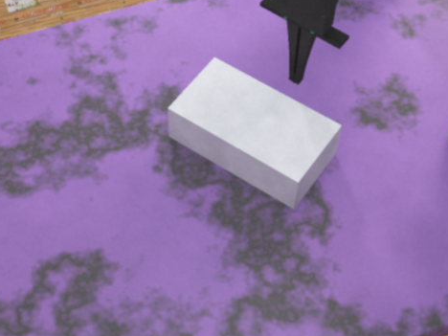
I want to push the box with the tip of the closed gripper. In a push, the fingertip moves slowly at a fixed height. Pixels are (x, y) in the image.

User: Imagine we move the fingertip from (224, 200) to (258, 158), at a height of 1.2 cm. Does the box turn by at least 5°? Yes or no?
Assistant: Yes
